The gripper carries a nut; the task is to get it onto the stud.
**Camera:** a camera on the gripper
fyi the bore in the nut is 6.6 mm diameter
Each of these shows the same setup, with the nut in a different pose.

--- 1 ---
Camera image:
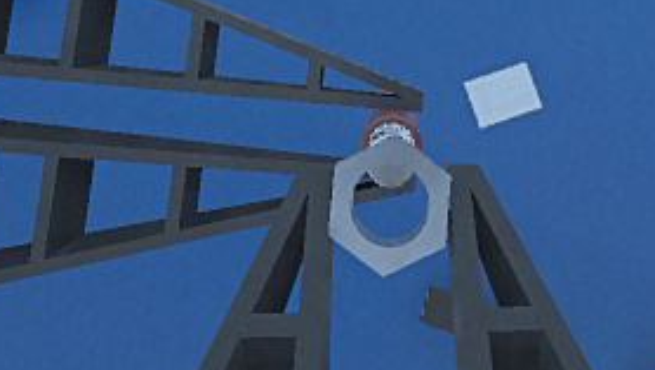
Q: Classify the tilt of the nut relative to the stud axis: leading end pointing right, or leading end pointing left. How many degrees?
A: 1° right

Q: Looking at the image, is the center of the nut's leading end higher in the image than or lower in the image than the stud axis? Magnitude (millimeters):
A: 0 mm

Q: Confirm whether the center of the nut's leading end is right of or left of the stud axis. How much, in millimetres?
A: 0 mm

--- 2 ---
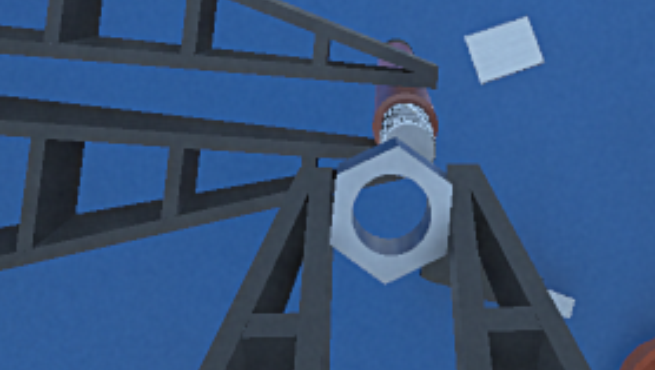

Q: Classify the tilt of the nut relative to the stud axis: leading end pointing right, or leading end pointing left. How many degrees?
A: 2° left

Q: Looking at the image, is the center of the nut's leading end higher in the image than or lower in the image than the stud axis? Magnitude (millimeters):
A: 2 mm lower

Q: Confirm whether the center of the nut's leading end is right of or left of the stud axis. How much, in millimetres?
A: 2 mm left

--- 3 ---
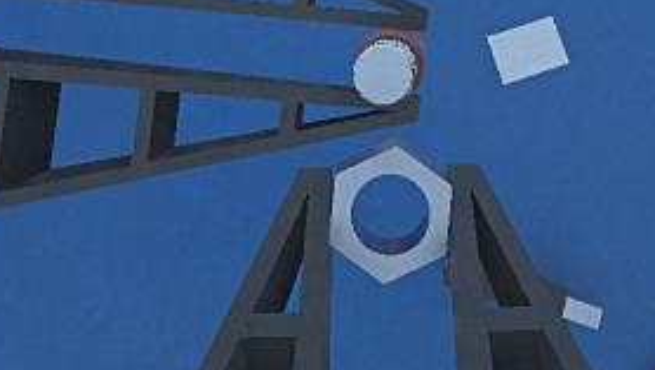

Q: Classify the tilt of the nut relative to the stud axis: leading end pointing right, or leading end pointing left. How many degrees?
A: 2° left

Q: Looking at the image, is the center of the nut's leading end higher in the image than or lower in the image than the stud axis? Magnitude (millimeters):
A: 10 mm lower

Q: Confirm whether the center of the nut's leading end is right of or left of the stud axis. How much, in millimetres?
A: 1 mm right

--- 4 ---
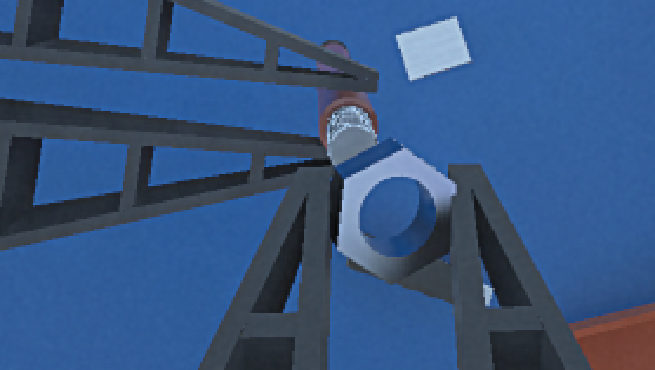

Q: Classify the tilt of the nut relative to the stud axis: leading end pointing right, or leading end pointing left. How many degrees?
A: 9° left

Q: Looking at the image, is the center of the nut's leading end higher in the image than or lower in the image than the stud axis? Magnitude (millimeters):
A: 1 mm higher

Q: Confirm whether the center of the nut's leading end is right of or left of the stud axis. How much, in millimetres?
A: 1 mm right

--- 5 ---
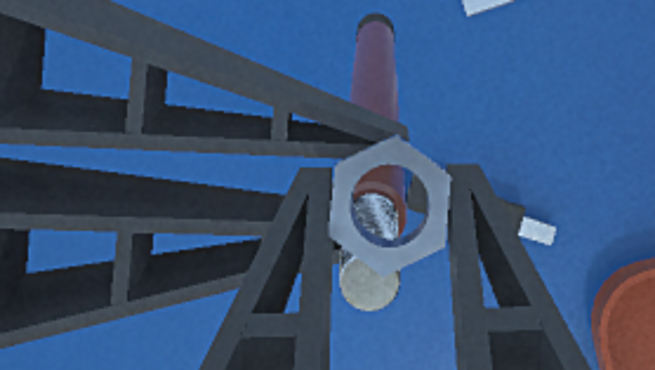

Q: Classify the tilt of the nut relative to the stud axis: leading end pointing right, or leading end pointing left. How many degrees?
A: 1° right

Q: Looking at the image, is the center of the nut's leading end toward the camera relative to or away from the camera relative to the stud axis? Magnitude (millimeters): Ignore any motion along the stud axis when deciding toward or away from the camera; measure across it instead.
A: 10 mm toward

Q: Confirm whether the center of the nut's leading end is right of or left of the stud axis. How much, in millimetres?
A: 2 mm right

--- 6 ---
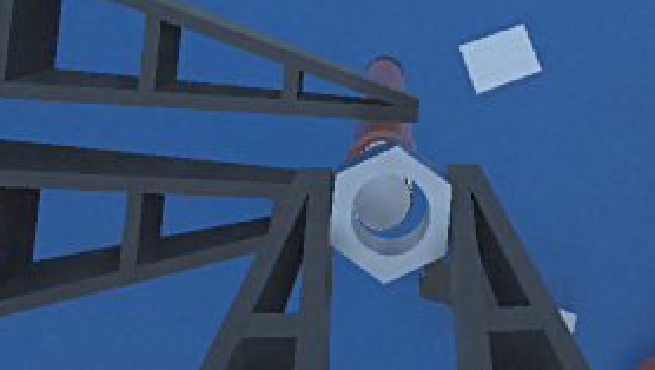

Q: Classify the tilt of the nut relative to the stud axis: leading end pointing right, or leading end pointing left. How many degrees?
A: 0°

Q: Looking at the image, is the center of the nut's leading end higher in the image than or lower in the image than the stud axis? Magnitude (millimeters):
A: 1 mm higher

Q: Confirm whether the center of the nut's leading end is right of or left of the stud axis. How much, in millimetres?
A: 1 mm right

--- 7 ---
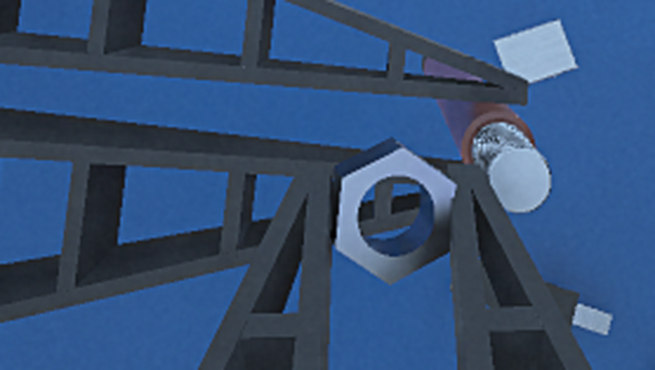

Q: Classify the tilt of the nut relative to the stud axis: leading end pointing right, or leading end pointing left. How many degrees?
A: 11° left

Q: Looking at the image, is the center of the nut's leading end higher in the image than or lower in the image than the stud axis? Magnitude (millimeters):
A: 1 mm lower

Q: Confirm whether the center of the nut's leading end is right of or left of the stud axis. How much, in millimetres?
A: 12 mm left

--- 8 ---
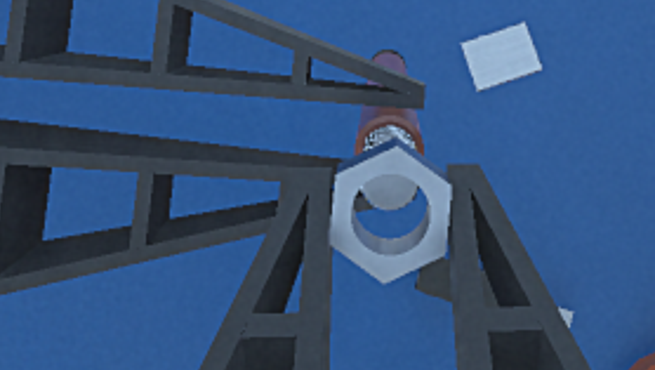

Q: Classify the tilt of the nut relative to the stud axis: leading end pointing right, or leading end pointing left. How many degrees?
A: 0°

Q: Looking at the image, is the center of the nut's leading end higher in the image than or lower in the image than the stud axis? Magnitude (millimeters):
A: 0 mm

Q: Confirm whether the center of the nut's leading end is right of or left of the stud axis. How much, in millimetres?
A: 0 mm
